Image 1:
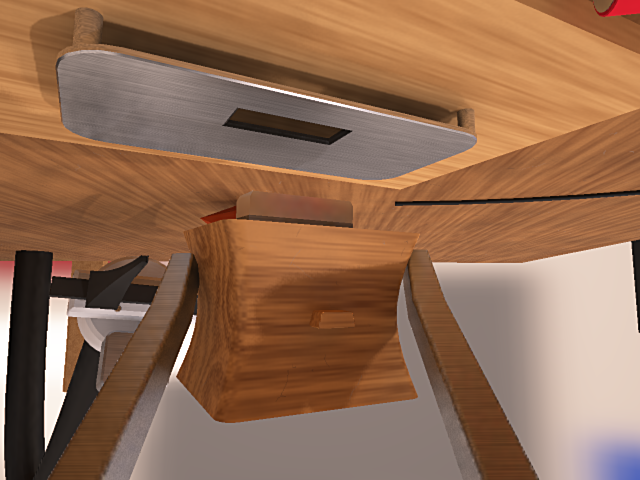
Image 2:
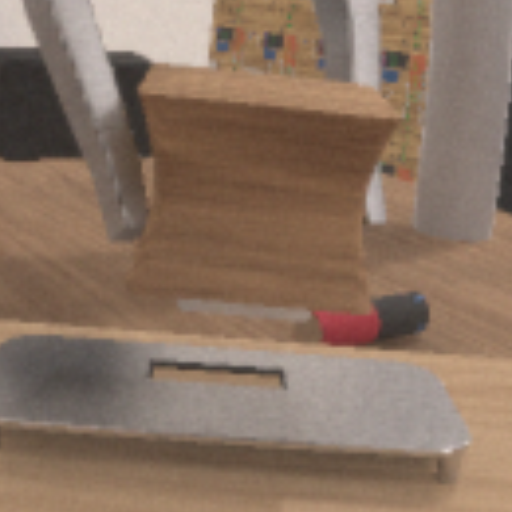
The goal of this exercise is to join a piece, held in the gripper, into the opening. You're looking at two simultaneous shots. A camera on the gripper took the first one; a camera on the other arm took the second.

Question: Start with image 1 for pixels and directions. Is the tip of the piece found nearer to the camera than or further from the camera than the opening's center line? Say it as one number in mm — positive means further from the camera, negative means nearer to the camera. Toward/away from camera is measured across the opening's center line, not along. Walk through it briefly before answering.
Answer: Image 1: tip at [296, 198], opening at [288, 128]
Image 2: tip at [242, 307], opening at [217, 373]
Let g be the gap along the axis, d the offset away from image 1's camera, and s the offset to the right in image 1
s ≈ 2.4 mm
In image 1 it looks 18.9 mm out along the axis: 0.93 g + 0.36 d = 18.9
In image 2 it looks 15.7 mm out along the axis: 0.94 g - 0.31 d + 0.15 s = 15.7
Solving: g = 18.2 mm, d = 5.6 mm
Answer: 5.6
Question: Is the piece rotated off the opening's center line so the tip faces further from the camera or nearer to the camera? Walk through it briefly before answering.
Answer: Tip at [296, 198]
50 mm back along its center line: [290, 381]
If it were straight, that would be at [293, 384]
The difference has a component of 2.1 px further from the camera
At about 0.67 px/mm, that's 2.1 / 0.67 = 3.1 mm
Its tail end leans asin(3.1 / 50) = 4° that way, so its tip points nearer to the camera
Answer: nearer
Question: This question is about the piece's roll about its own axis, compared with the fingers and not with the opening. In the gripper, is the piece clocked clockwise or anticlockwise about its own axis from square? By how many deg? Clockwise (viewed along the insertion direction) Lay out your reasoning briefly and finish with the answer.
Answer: Across its tip, its midline runs from [246, 193] to [340, 203]
Square in the fingers, that would run from [244, 197] to [348, 199]
So it's rolled about 29° clockwise
Answer: clockwise, 29 deg
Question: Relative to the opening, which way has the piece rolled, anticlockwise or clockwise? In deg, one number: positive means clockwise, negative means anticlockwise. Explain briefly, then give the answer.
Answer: Across its tip, its midline runs from [246, 193] to [340, 203]
Matched to the opening, that would run from [246, 193] to [341, 203]
So it's rolled about 1° clockwise
Answer: 1
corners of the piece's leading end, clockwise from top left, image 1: [239, 196], [252, 190], [350, 201], [332, 205]
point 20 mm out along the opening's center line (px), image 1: [287, 200]
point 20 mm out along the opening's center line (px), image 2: [224, 293]
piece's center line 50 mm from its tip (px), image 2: [267, 92]
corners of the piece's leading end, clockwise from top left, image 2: [181, 294], [303, 305], [306, 321], [179, 309]
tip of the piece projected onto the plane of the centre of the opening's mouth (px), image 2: [236, 381]
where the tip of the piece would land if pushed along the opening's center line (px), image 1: [296, 135]
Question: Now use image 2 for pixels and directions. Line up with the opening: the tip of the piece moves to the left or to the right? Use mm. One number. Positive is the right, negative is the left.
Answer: -4.5
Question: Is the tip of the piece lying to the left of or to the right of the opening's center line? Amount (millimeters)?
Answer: right, 4.5 mm
